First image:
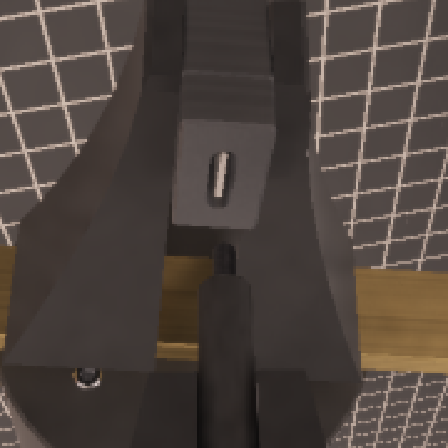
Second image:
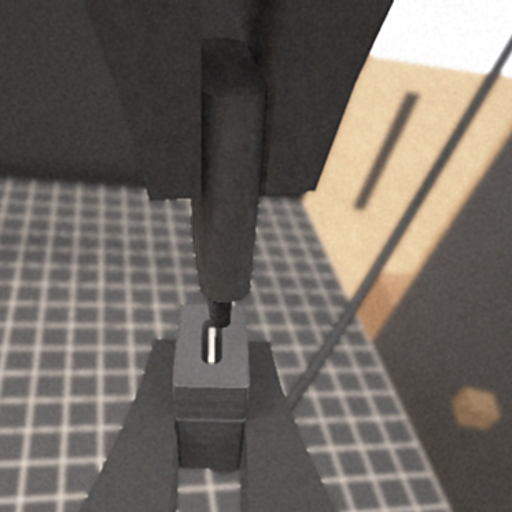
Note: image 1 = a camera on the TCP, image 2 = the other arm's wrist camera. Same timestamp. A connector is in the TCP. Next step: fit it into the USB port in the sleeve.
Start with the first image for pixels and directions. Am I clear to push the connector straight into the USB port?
No. Twist the connector 7 degrees clockwise, as seen from its back end. Shift the connector 3.3 mm nearer to the camera. Then guide it straight in.

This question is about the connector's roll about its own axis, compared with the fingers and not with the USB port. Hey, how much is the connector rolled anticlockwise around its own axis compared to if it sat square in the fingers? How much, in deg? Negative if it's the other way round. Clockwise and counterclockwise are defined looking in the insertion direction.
0

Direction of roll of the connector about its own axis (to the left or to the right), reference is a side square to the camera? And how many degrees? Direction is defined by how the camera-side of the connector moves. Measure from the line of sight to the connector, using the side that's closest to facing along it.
0 degrees
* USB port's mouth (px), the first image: (221, 180)
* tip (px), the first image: (224, 266)
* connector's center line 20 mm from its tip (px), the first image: (227, 422)
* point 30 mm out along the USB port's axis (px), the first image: (224, 404)
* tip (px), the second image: (217, 305)
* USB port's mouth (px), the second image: (211, 340)
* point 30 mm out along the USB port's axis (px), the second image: (215, 135)
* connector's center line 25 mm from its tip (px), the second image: (223, 93)
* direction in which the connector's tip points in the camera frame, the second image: [0.01, 0.68, 0.73]
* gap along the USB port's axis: 10.0 mm
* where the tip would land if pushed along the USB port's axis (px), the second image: (216, 358)
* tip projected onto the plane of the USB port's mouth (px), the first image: (223, 201)

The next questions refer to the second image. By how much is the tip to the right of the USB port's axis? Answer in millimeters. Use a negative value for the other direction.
+0.7

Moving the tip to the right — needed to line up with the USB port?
no
